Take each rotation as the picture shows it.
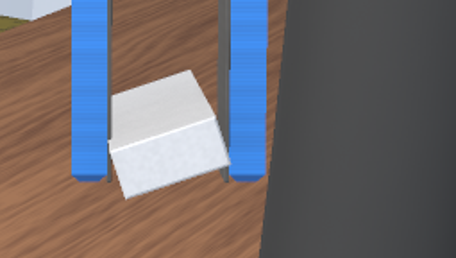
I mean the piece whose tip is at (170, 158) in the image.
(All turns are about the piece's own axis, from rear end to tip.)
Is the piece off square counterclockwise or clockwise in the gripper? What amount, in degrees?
19 deg counterclockwise
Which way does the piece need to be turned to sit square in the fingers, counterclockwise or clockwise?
clockwise
